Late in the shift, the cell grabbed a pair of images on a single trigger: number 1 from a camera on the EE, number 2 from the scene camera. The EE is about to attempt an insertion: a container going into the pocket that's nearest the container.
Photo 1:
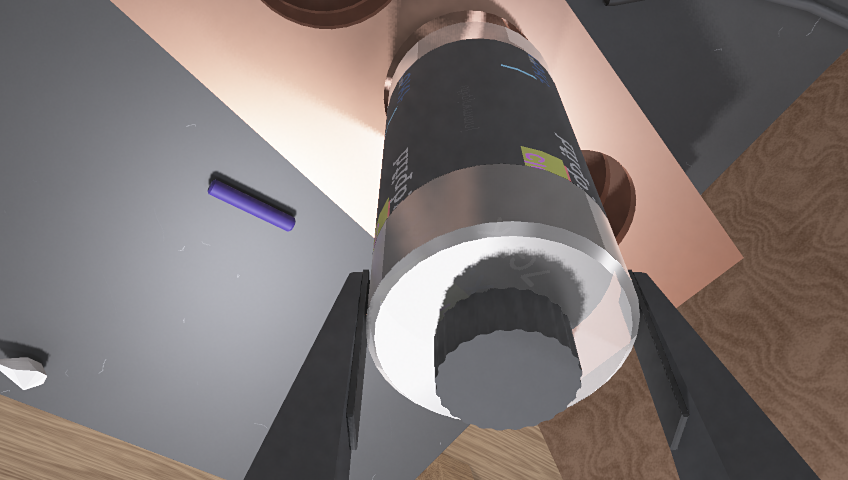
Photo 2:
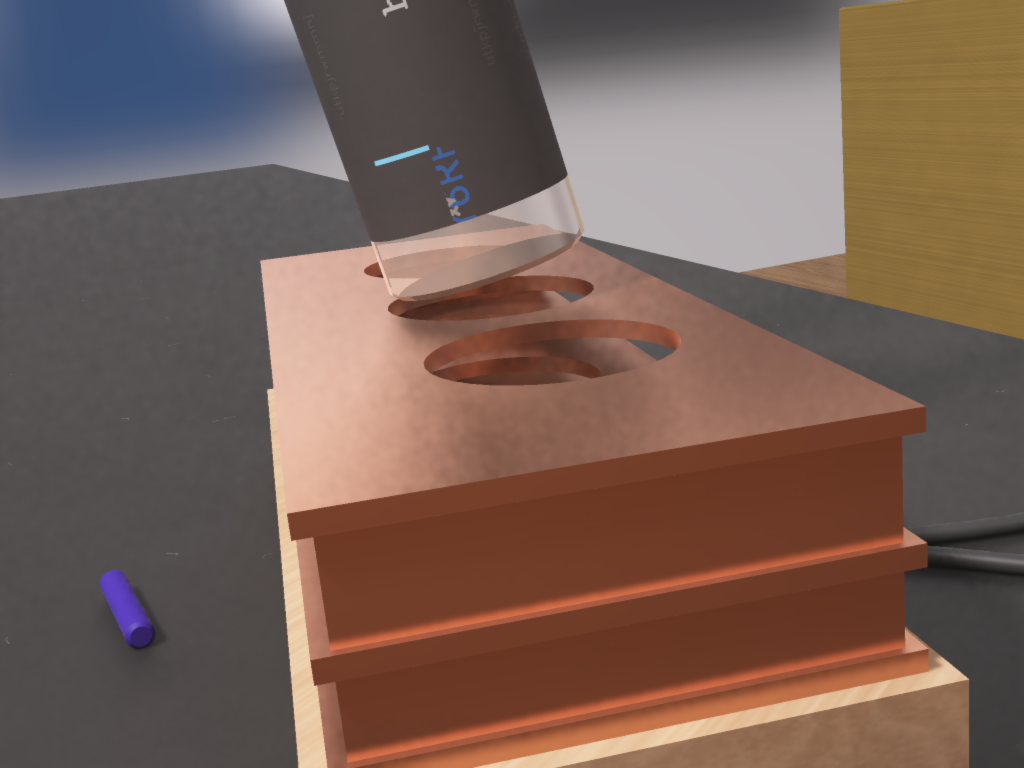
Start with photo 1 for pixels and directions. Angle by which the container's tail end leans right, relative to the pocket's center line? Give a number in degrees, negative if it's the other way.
-10.6
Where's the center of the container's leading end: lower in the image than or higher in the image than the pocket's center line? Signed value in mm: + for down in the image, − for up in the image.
-0.1
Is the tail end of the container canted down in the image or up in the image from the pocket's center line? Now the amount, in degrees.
down, 6.3 degrees
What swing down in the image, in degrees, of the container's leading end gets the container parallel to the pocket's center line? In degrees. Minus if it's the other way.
6.3
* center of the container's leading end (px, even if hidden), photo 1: (470, 101)
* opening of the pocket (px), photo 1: (464, 94)
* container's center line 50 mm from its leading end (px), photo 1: (480, 173)
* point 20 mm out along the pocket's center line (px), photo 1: (478, 112)
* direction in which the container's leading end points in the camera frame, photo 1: [0.00, -0.59, 0.81]
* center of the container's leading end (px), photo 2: (488, 266)
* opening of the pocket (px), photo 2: (490, 296)
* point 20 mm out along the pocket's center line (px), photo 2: (483, 226)
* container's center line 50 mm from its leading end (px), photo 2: (430, 93)
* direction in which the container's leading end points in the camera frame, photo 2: [0.31, 0.91, 0.26]
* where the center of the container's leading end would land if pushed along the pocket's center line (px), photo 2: (491, 296)
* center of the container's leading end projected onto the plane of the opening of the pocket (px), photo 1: (465, 94)
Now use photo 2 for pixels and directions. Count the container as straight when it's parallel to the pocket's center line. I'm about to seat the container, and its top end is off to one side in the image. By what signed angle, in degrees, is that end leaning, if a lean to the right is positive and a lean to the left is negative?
-12.4°
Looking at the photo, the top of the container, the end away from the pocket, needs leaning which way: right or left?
right
